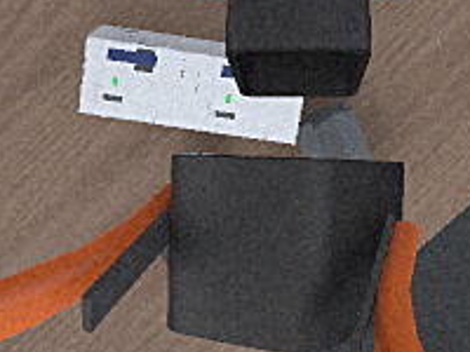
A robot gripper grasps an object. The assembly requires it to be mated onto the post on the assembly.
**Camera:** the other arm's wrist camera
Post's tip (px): (298, 76)
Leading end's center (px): (297, 158)
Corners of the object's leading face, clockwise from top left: (156, 152), (319, 157), (412, 162), (282, 158)
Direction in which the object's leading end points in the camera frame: [0.03, -1.00, 0.08]
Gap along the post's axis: 13 mm
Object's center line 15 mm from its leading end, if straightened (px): (297, 256)
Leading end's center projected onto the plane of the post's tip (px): (297, 73)
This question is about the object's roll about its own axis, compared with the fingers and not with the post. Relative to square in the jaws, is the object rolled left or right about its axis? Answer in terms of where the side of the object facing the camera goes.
Left
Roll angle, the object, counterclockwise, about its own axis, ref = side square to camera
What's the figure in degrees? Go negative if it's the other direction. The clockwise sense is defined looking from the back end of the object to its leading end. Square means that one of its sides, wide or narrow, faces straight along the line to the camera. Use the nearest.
27
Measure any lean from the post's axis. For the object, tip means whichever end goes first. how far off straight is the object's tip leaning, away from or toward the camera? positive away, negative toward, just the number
-7°
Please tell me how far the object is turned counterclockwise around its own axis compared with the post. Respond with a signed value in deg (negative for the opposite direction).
27
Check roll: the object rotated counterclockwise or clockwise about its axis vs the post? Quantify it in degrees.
27 degrees counterclockwise
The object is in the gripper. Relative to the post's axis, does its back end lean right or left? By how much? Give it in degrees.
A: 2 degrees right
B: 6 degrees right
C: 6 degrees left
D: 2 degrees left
D
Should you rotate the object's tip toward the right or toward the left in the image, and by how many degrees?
Toward the left, 2°
